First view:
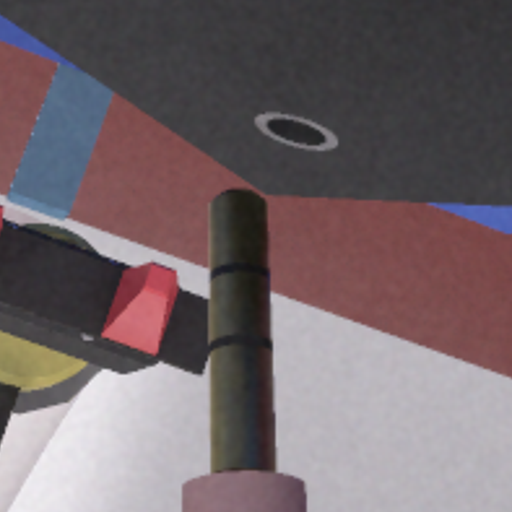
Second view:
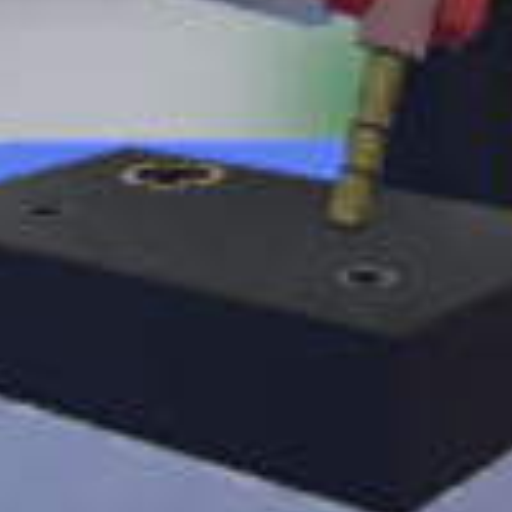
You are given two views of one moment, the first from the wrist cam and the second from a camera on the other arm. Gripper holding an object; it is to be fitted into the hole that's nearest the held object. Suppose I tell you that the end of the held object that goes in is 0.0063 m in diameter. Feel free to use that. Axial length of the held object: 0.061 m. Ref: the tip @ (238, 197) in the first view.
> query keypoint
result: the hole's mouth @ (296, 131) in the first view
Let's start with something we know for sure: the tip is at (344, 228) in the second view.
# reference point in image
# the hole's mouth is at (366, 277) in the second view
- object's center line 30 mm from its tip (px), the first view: (243, 486)
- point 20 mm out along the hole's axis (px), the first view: (246, 305)
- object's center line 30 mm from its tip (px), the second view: (388, 51)
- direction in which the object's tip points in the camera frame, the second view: [-0.24, 0.96, 0.15]
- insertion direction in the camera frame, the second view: [0.00, 0.92, 0.40]
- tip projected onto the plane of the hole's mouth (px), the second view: (343, 280)
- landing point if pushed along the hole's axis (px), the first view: (260, 123)

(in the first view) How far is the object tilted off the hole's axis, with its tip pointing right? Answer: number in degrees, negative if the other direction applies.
-16

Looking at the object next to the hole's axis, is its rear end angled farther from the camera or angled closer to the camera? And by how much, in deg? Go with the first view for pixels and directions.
closer, 12 deg

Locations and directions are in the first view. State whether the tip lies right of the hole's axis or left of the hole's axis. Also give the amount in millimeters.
left, 4.1 mm

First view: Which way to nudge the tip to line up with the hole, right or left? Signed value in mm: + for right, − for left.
4.1

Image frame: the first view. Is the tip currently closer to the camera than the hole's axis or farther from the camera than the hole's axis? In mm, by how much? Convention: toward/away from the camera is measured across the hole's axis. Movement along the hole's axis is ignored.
farther, 0.9 mm

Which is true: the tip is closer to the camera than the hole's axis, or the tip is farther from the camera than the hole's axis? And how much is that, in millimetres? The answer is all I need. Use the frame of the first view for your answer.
farther, 0.9 mm
